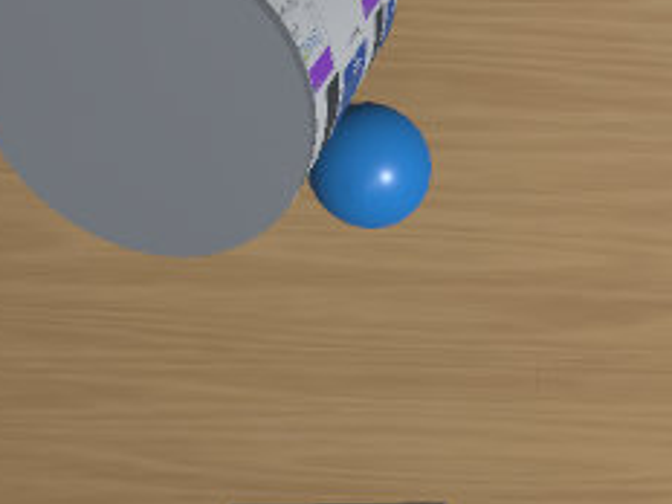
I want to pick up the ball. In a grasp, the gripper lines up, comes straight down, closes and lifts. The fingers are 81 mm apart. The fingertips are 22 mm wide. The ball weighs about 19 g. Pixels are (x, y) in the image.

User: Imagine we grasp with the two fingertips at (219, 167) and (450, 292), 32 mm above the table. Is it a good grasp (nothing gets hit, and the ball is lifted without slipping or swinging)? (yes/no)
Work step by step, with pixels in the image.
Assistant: Way in: clear.
The fingers overlap it by 5 mm from their tips.
They meet a corner or a slope.
That's too steep for friction to hold.
Answer: no
